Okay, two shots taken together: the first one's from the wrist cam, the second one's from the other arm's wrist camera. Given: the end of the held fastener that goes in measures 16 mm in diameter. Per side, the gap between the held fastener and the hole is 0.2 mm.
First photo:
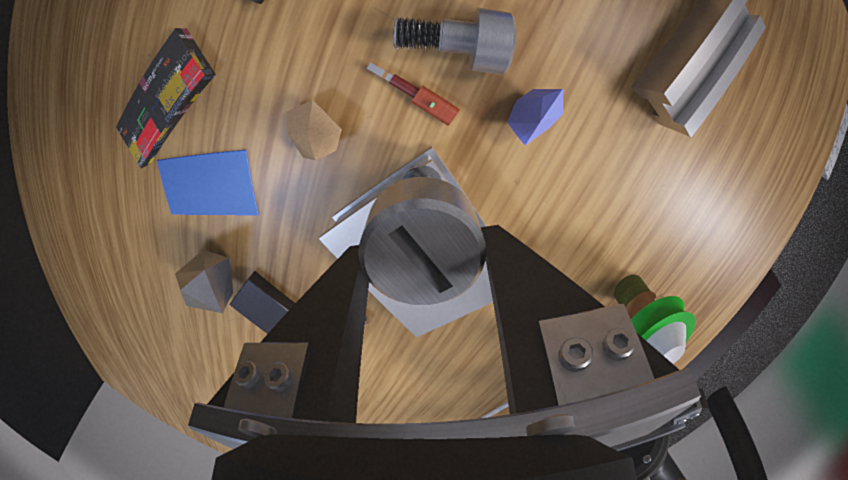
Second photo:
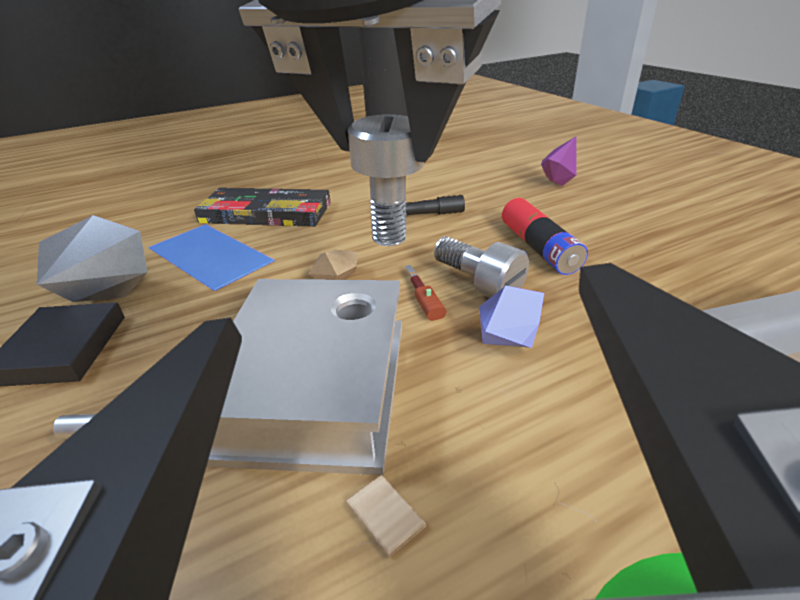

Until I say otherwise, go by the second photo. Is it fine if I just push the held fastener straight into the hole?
Not yet. Shift the held fastener 19.0 mm left and 18.4 mm to the near side. Then guide it straight in.
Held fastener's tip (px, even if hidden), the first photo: [422, 184]
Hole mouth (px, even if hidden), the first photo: [423, 219]
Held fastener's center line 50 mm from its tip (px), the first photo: [422, 259]
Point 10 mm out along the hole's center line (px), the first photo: [422, 229]
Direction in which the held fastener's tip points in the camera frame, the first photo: [-0.01, -0.51, 0.86]
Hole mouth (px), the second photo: [353, 306]
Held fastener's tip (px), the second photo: [389, 238]
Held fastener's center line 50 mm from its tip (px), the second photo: [386, 127]
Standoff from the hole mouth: 23.1 mm
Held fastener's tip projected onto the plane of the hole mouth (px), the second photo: [391, 280]
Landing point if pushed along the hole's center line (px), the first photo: [424, 166]
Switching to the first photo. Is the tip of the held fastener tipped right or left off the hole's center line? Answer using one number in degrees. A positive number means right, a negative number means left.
-2.4
